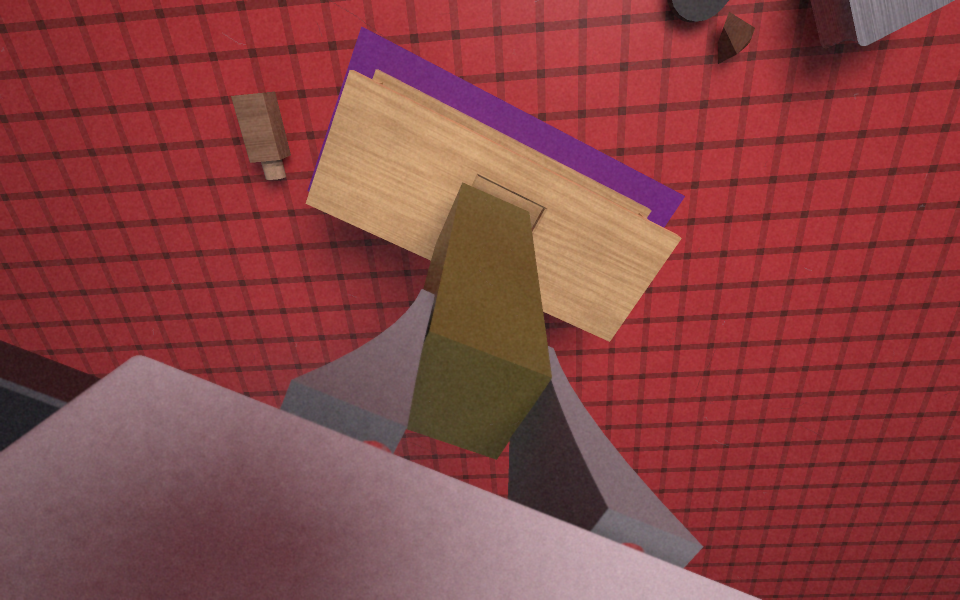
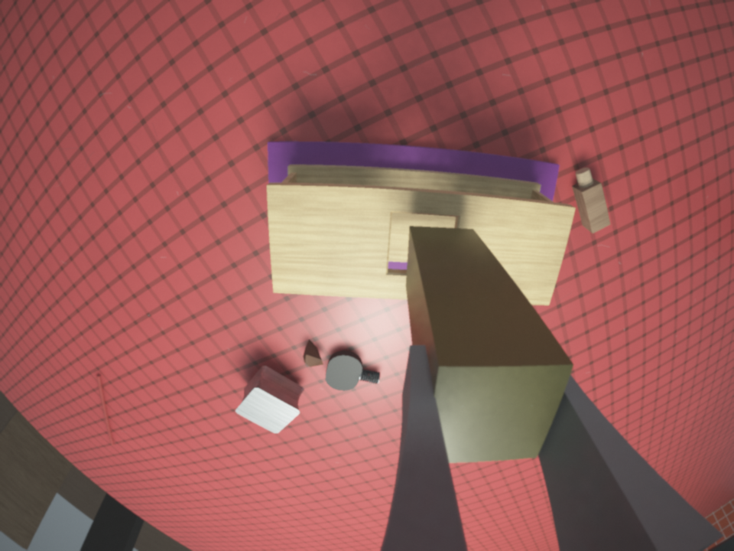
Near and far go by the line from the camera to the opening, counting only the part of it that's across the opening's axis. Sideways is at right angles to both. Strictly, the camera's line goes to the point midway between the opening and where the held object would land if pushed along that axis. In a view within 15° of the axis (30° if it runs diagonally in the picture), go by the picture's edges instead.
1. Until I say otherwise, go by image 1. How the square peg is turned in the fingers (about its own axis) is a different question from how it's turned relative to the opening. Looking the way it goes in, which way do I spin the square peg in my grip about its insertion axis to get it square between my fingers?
Clockwise

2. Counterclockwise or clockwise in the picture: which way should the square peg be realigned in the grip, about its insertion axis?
clockwise

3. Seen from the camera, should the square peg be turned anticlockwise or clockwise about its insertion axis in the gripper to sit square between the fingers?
Clockwise

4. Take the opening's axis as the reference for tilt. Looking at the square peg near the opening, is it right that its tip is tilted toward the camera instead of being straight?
Yes

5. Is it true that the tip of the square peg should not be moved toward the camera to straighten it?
Yes

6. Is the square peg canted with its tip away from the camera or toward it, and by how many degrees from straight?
Tip toward the camera, 5°

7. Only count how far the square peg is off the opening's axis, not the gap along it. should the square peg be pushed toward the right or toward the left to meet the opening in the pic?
toward the right

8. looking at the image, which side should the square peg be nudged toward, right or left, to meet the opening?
right

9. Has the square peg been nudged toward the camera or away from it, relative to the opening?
Toward it

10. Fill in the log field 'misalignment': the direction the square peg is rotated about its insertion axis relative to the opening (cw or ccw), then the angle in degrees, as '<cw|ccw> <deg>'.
ccw 2

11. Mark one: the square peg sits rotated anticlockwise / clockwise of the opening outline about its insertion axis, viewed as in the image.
anticlockwise

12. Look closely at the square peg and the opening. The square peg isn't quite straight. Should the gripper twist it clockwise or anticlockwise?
clockwise
